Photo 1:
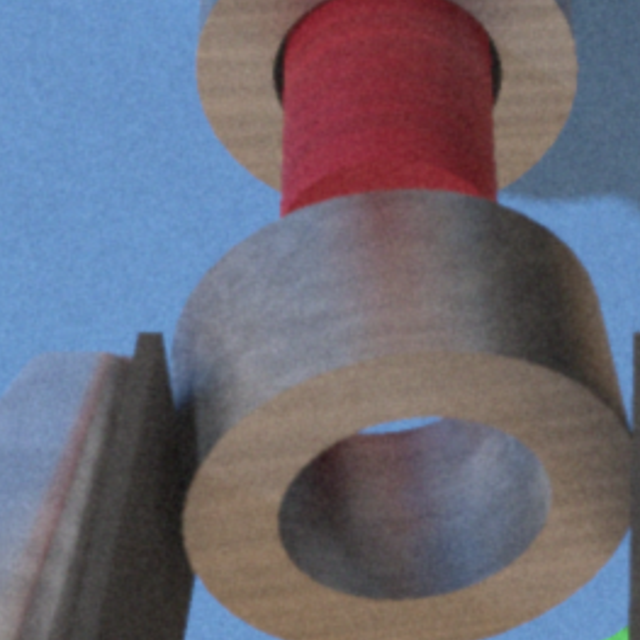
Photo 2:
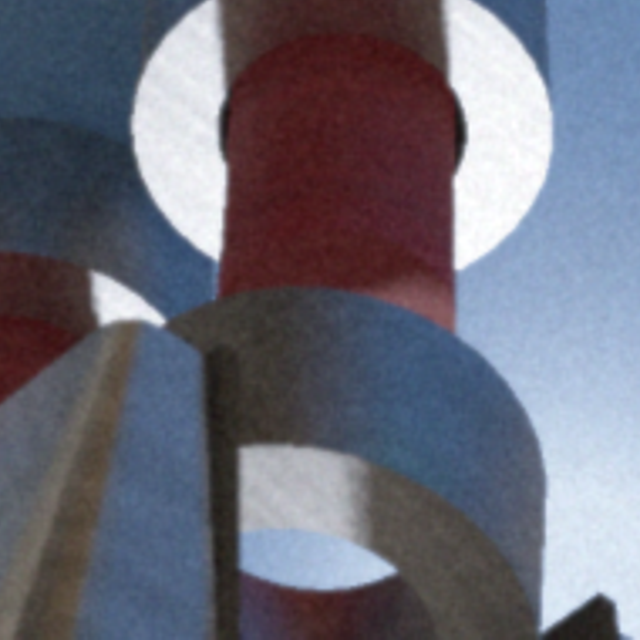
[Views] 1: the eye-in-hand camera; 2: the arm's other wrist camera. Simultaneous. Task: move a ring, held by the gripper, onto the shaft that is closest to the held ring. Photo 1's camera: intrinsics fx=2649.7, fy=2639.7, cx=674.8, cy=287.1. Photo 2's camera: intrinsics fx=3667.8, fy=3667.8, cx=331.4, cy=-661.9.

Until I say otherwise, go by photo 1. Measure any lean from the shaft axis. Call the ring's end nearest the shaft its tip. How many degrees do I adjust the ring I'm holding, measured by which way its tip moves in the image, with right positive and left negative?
6°
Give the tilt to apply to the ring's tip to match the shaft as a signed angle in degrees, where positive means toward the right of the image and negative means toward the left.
+6°
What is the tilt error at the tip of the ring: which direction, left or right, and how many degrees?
Left, 6°
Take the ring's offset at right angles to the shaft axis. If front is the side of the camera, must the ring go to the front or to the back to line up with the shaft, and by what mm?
To the back, 1.0 mm.
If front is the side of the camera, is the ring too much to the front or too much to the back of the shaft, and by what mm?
Too much to the front, 1.0 mm.
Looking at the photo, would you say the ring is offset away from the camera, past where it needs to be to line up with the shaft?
No
